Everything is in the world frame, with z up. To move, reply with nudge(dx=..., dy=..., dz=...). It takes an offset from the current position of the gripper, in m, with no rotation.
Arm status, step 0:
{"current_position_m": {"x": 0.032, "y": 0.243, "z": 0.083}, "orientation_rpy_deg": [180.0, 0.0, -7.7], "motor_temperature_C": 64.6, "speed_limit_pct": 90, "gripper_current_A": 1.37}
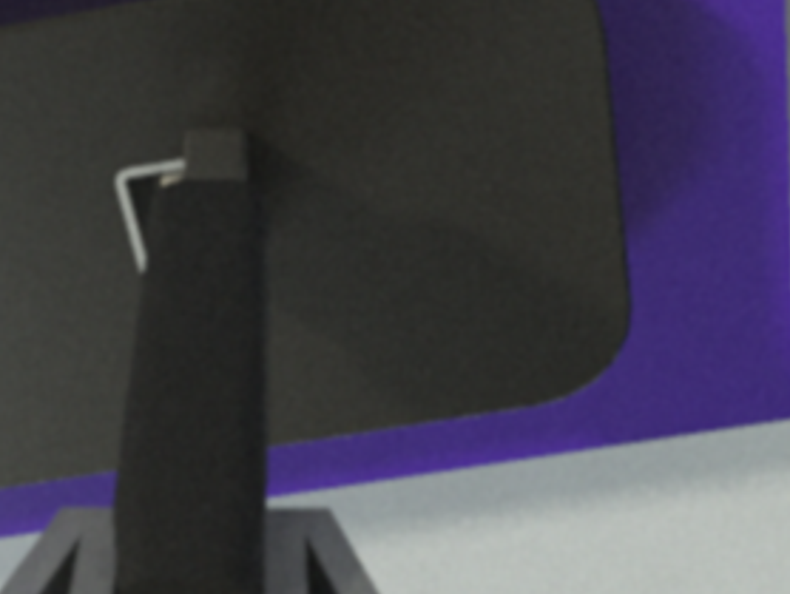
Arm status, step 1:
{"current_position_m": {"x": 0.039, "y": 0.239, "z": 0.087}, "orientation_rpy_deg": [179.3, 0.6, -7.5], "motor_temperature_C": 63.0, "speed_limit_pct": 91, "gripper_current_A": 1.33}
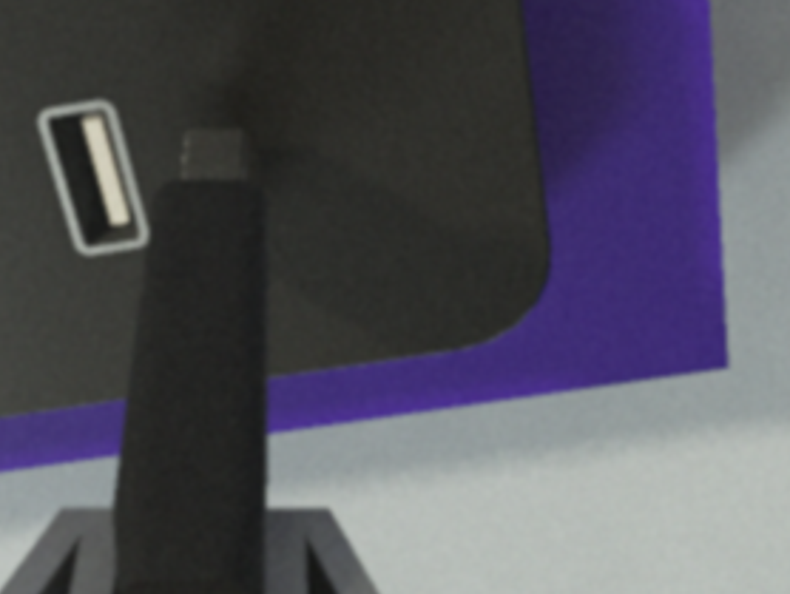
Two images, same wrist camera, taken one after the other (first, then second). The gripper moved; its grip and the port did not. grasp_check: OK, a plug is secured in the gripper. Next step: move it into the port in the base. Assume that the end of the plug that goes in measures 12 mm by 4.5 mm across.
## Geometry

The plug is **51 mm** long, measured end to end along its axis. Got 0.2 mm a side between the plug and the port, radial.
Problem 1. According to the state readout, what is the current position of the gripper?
{"x": 0.039, "y": 0.239, "z": 0.087}
